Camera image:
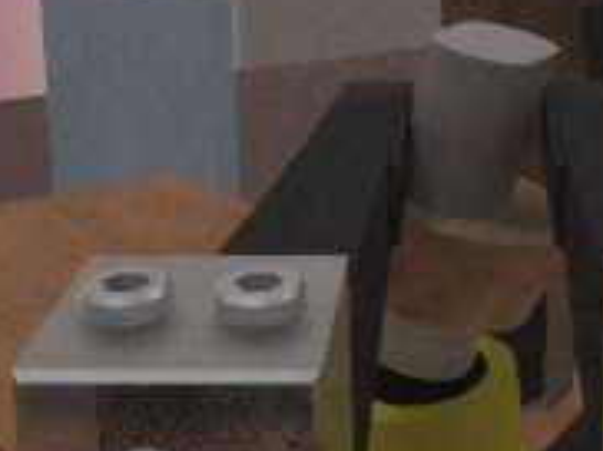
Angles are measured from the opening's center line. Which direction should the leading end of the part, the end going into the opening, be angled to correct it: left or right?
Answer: right
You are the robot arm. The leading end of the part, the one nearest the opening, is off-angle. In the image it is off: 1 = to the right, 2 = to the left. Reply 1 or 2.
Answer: 2
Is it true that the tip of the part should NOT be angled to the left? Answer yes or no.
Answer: yes
